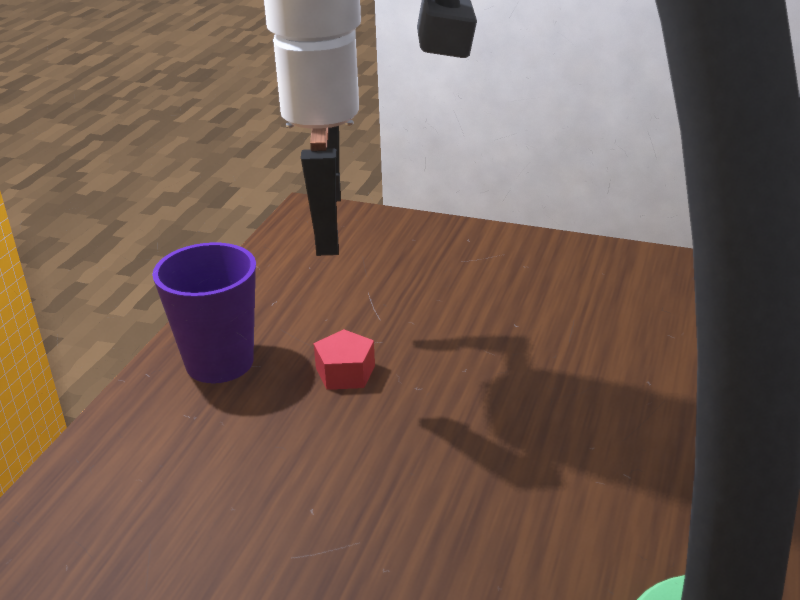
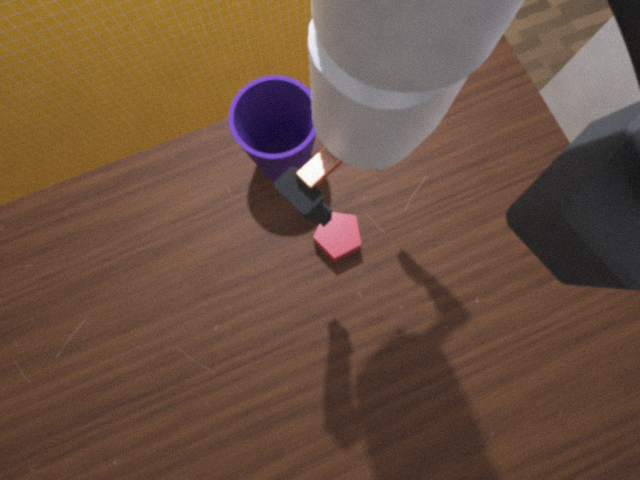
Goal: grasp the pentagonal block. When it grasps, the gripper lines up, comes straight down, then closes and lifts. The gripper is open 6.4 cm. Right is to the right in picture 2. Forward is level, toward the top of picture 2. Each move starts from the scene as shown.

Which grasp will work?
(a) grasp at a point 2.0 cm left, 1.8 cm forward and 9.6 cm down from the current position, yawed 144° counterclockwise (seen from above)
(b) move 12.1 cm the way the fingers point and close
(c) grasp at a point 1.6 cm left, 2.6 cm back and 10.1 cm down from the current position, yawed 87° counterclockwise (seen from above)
(c)
